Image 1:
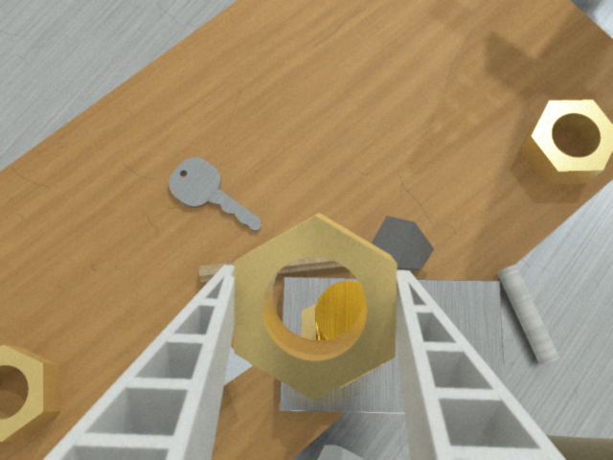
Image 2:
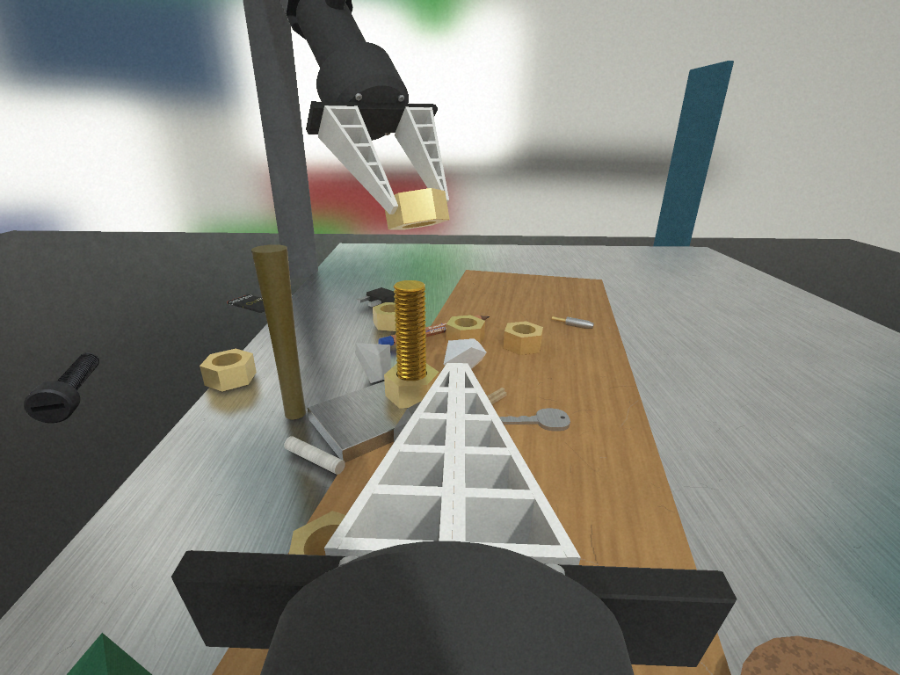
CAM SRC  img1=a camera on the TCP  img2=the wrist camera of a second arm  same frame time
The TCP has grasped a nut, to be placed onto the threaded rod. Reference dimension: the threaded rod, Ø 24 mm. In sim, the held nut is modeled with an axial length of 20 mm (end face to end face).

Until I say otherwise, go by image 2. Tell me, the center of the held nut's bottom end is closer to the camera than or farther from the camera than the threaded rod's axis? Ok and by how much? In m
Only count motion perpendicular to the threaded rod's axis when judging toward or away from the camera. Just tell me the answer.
0.0061 m farther

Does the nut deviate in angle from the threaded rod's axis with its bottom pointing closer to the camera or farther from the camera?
Closer
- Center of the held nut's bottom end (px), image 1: (318, 294)
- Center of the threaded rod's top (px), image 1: (349, 313)
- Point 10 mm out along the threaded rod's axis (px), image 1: (350, 309)
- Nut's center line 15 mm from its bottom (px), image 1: (315, 305)
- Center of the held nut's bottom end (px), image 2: (419, 224)
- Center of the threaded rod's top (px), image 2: (409, 284)
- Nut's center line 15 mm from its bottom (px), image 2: (415, 203)
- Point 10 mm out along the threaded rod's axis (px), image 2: (409, 271)
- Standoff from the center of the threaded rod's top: 0.0426 m
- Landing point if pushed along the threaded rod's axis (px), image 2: (420, 282)
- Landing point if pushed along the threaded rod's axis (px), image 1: (319, 315)
